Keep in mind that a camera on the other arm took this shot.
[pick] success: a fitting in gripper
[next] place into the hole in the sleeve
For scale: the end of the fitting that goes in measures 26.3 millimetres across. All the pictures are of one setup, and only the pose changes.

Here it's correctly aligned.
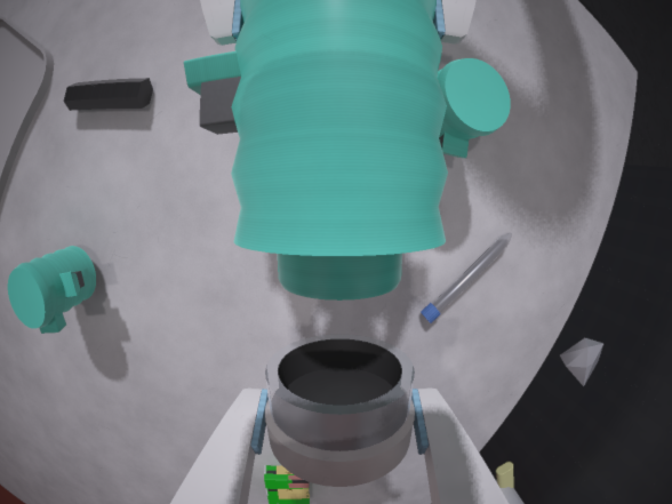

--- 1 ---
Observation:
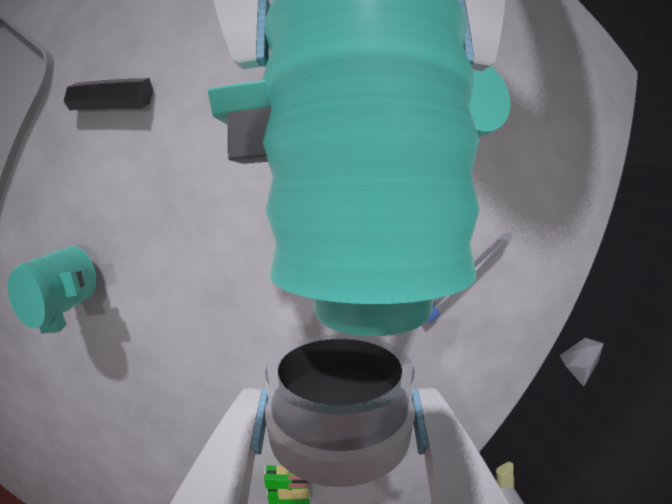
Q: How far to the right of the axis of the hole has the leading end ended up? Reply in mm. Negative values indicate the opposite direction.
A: +7
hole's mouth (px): (339, 366)

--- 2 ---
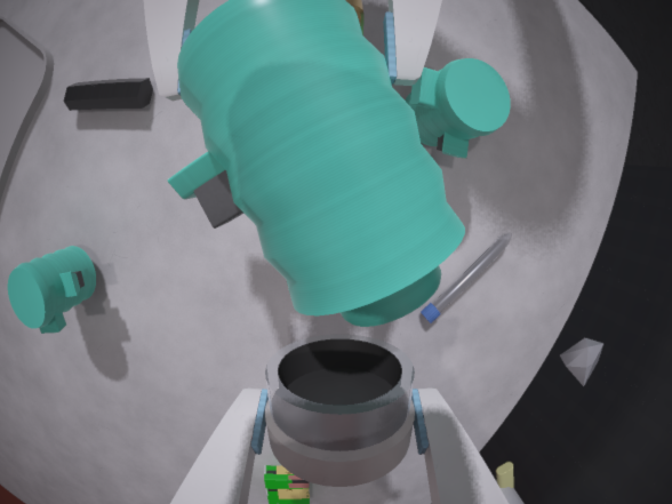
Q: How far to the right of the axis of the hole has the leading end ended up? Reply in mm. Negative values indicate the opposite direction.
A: +12
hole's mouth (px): (339, 366)

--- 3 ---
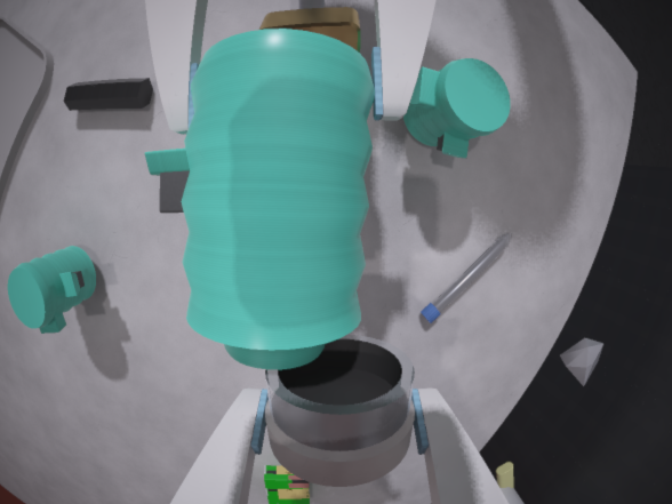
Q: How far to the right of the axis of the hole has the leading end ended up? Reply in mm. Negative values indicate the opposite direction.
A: -16
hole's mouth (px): (339, 366)

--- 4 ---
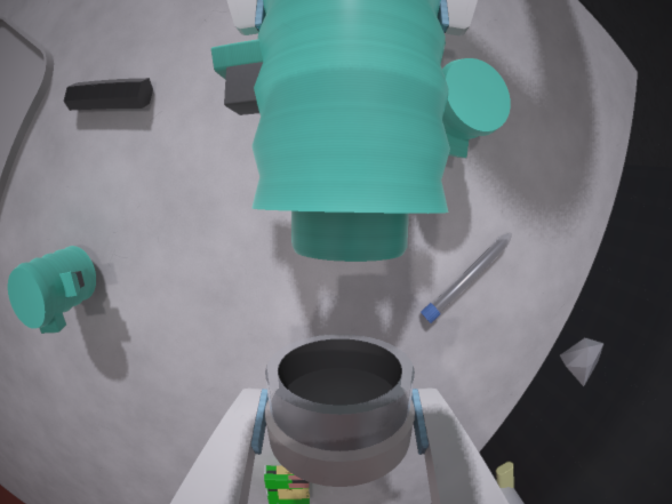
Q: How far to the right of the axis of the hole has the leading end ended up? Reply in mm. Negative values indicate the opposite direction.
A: +2
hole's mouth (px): (339, 366)

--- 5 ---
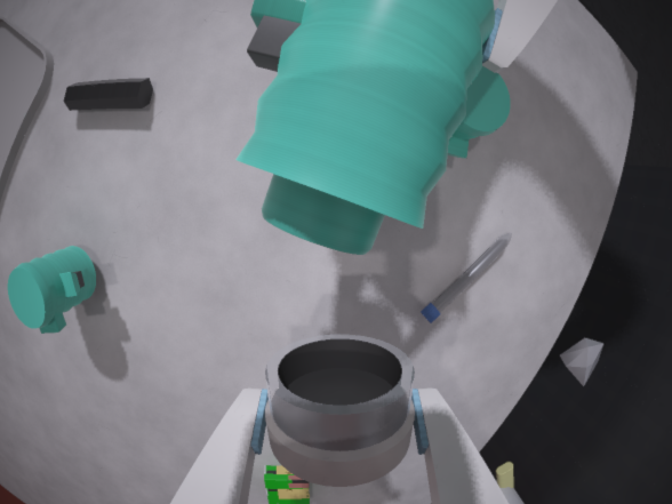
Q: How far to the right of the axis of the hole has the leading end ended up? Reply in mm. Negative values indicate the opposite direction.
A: -5
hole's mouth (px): (339, 366)

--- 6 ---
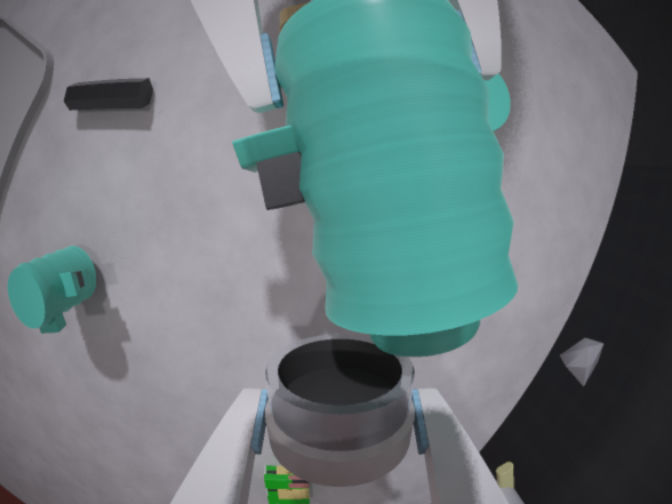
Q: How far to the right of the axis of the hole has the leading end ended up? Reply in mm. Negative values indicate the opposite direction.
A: +20
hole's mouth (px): (339, 366)

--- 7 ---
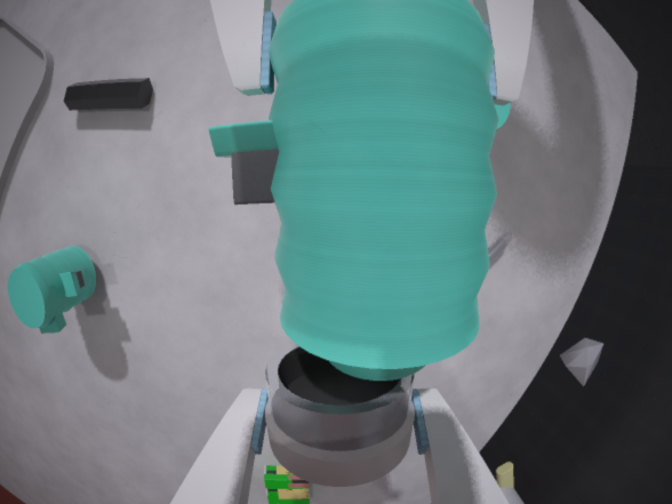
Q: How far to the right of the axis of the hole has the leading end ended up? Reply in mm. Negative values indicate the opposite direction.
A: +9
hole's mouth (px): (339, 366)
